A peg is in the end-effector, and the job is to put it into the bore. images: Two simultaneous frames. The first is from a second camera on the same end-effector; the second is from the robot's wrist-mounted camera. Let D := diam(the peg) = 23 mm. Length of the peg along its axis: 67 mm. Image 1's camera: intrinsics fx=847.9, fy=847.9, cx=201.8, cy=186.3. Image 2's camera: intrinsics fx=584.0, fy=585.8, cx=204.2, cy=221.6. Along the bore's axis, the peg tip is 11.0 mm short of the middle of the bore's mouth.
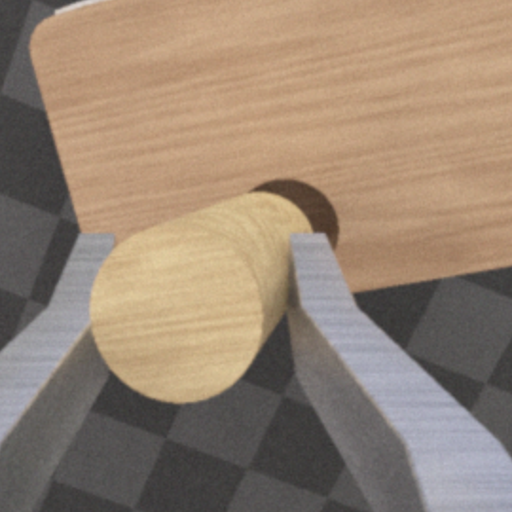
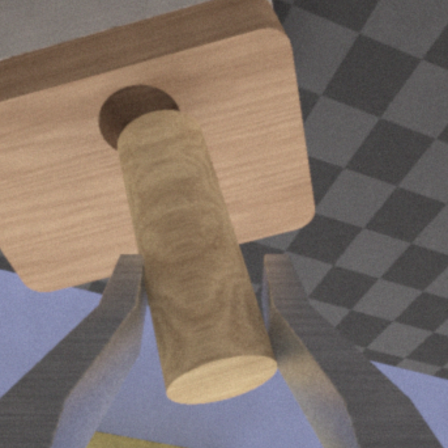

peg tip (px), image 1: (259,248)
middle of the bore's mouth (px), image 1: (285,230)
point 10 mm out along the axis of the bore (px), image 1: (284,246)
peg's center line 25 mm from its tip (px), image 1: (236,266)
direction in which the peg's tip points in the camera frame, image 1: [0.23, -0.06, 0.97]
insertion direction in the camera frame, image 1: [0.12, -0.28, 0.95]
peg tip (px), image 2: (160,142)
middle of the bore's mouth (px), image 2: (140,122)
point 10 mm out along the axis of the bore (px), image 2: (141,142)
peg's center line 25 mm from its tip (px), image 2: (179,216)
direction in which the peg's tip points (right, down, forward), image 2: [-0.23, -0.79, 0.56]
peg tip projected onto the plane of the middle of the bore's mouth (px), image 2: (158,120)
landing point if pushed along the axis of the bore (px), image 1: (262,230)

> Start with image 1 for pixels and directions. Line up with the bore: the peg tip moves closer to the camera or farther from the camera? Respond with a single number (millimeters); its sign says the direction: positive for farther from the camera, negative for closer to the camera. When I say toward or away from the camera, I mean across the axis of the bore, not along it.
-0.6

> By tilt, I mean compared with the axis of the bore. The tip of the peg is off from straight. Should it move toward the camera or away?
toward

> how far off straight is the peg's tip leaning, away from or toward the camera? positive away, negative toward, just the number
+12°

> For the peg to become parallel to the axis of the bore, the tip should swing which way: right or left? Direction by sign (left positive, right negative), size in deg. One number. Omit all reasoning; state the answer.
8

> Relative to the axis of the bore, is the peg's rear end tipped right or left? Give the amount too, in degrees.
8° left

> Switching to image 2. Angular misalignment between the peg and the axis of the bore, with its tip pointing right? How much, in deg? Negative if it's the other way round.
-7
